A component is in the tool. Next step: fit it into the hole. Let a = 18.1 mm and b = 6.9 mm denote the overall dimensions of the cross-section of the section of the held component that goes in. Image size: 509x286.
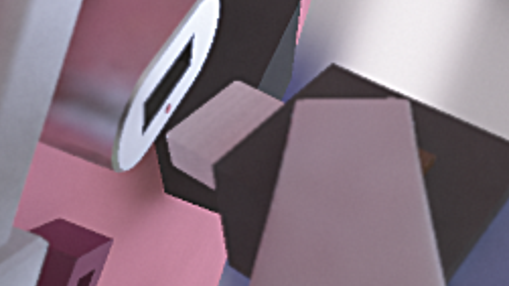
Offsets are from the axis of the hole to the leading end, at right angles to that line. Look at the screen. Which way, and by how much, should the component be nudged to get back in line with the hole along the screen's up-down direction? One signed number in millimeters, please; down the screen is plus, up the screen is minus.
-4.2 mm

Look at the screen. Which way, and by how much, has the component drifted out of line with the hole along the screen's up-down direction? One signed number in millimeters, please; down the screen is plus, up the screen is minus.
+4.2 mm

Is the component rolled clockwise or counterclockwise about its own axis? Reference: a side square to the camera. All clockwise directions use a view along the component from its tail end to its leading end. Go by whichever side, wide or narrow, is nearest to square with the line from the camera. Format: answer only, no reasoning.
Clockwise

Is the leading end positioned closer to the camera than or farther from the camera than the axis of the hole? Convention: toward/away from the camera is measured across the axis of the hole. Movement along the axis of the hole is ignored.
Closer

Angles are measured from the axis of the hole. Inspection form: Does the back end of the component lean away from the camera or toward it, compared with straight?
The back end leans 24° toward the camera.

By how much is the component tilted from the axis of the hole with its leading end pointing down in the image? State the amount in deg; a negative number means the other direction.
-6

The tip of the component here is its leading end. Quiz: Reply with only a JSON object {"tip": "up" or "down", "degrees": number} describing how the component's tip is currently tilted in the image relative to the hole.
{"tip": "up", "degrees": 6}

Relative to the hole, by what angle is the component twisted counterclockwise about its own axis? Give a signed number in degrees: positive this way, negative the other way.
-1

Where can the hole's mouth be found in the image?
[169, 82]

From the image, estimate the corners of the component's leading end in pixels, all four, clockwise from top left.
[166, 134], [234, 81], [238, 107], [171, 161]

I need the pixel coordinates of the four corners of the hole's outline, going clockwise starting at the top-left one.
[194, 31], [191, 64], [141, 136], [143, 103]

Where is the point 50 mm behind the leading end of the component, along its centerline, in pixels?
[442, 248]

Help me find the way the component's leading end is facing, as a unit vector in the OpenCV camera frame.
[-0.82, -0.34, 0.47]

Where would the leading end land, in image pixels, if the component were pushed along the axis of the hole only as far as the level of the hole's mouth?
[154, 101]

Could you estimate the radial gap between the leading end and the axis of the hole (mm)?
5.8 mm
